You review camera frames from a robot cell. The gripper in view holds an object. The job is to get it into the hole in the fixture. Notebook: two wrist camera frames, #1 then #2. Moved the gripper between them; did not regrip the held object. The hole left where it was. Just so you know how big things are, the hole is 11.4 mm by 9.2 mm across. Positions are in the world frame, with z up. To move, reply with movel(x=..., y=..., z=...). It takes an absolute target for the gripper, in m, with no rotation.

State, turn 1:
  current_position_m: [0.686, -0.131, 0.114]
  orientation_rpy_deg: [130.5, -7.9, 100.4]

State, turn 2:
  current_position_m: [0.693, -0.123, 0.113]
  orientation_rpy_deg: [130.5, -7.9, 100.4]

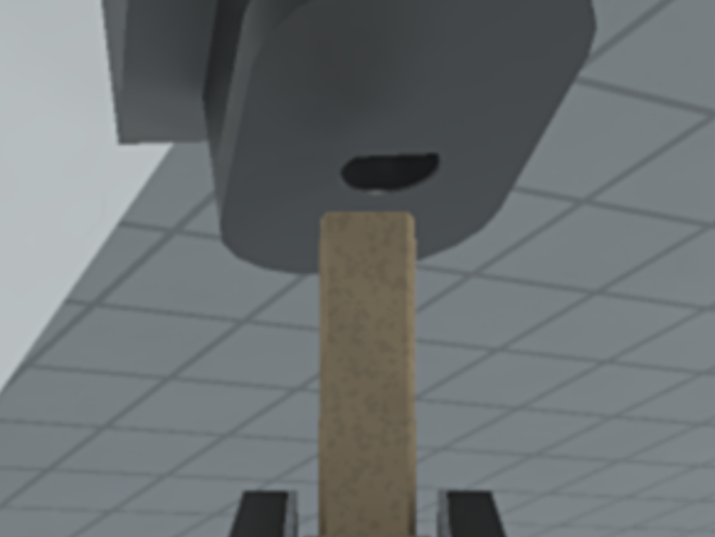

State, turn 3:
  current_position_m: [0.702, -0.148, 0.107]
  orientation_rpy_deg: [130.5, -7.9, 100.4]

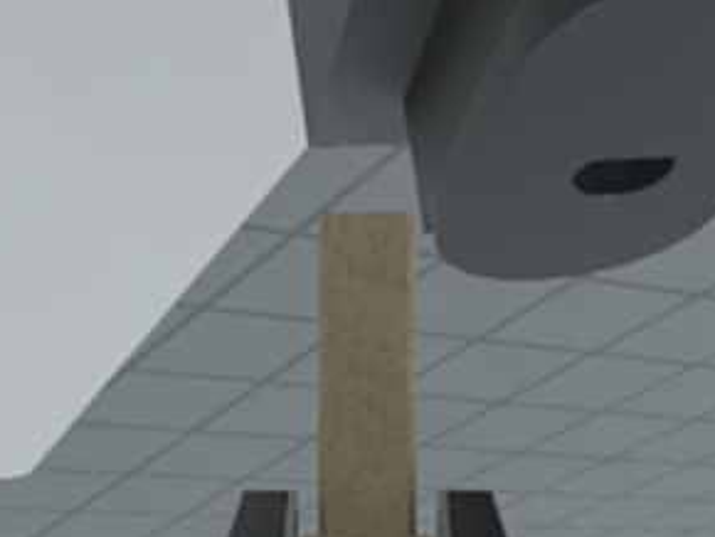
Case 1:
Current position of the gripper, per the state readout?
[0.702, -0.148, 0.107]

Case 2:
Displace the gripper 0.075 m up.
movel(x=0.702, y=-0.148, z=0.182)

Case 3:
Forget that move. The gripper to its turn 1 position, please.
movel(x=0.686, y=-0.131, z=0.114)

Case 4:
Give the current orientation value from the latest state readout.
[130.5, -7.9, 100.4]
